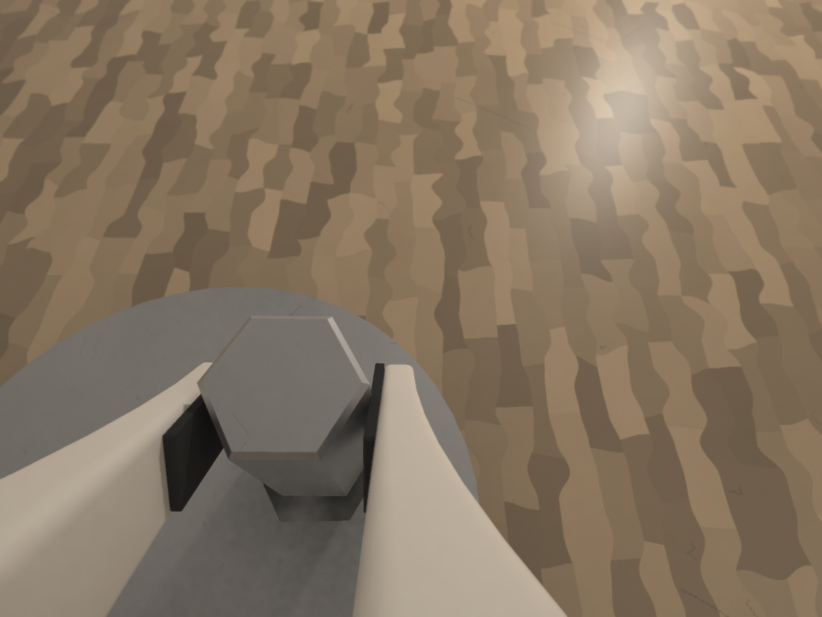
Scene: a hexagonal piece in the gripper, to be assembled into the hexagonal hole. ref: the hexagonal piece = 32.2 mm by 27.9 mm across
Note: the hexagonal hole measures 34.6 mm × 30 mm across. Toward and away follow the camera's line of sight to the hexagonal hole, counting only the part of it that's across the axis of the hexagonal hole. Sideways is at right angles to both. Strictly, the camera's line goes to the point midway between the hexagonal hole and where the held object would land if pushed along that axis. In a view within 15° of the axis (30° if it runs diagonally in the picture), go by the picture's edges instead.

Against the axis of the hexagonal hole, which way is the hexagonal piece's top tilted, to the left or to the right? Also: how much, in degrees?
3 degrees left

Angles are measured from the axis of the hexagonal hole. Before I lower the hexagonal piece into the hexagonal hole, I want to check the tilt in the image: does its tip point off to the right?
Yes

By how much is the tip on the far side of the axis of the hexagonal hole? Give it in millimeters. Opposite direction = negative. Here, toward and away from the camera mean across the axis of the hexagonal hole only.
4.0

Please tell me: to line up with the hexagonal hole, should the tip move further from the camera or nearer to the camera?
nearer

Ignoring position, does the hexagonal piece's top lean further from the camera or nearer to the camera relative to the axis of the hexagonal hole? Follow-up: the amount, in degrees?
7 degrees nearer

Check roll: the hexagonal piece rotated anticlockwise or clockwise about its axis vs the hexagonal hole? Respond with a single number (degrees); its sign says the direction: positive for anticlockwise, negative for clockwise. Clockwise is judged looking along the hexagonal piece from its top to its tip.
-2

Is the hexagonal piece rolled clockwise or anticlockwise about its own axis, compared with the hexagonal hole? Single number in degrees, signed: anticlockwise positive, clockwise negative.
-2
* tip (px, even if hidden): (319, 441)
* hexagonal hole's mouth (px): (319, 461)
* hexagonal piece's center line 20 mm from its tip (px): (307, 421)
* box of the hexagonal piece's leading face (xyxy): [266, 394, 371, 491]
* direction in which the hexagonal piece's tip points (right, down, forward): [-0.01, 0.44, 0.90]
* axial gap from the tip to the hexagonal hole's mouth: 3.5 mm
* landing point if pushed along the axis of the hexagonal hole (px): (321, 445)
